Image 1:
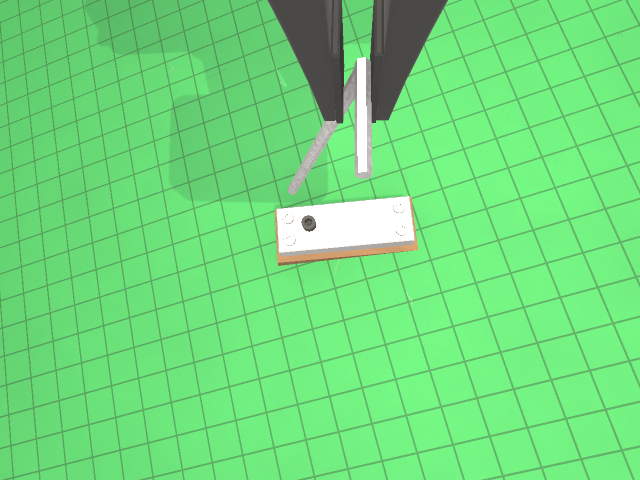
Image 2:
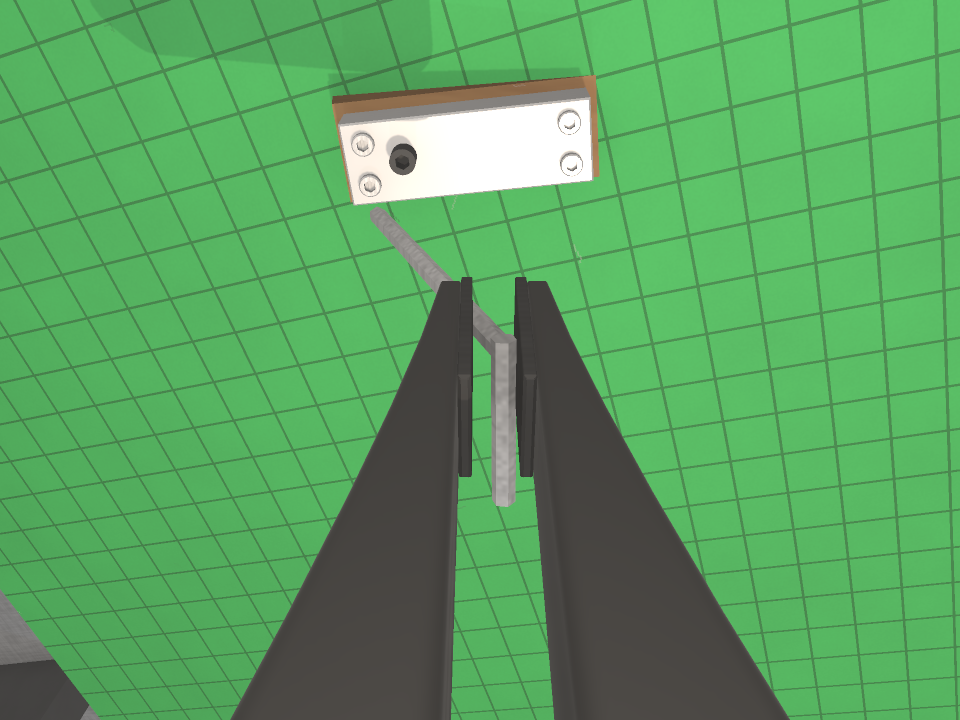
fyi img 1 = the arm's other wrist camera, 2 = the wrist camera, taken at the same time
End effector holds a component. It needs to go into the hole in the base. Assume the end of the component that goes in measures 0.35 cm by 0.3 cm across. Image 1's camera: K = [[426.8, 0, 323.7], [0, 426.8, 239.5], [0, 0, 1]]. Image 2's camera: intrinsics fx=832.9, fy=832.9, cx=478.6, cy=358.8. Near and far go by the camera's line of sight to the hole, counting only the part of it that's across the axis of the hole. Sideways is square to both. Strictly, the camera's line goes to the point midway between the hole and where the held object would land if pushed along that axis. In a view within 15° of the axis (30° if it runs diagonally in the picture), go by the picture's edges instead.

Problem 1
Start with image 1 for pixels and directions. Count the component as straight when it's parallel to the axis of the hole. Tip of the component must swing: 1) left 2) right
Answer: 2
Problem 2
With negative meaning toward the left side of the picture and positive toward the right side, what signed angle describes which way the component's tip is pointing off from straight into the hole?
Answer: -20°
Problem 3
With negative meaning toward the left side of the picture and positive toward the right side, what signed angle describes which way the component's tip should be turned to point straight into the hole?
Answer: +20°
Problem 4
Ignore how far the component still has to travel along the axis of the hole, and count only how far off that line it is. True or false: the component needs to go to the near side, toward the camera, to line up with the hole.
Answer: True
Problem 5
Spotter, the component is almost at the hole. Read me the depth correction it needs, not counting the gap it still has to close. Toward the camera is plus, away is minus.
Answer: +2 mm
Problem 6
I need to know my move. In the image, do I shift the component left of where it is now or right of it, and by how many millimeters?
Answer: Right of it, 1 mm
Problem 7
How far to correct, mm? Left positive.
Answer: -1 mm
